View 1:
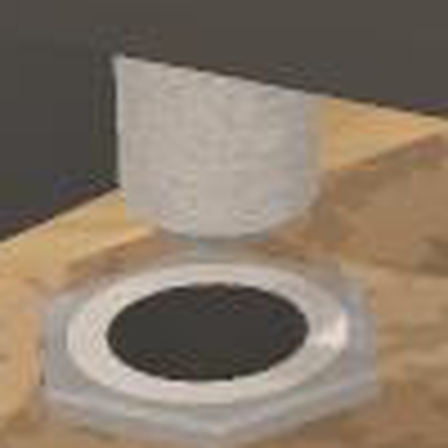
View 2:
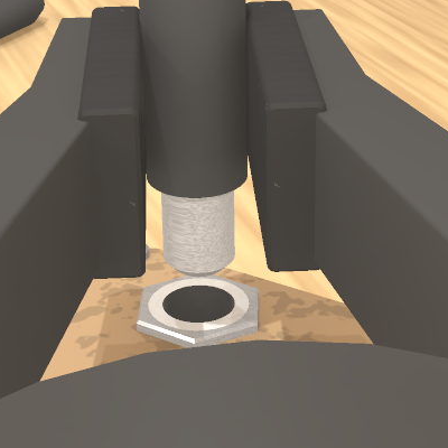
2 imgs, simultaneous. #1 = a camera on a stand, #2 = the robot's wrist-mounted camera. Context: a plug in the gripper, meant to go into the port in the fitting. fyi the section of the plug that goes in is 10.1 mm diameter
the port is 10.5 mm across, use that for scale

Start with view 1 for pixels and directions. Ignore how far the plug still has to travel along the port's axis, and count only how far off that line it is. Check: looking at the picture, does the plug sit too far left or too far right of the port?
Too far right
